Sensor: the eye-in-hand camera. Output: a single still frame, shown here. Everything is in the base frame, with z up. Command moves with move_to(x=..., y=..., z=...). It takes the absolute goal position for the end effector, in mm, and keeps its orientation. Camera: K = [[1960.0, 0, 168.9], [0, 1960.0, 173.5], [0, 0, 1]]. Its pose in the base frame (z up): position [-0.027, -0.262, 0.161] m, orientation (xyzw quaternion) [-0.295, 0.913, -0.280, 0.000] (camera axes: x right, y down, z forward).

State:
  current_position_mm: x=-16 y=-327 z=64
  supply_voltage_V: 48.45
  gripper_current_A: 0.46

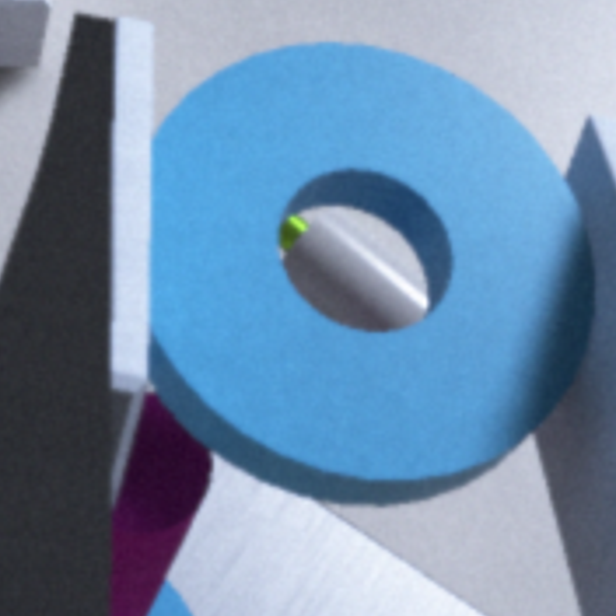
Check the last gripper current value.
0.46 A
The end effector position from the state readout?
x=-16 y=-327 z=64
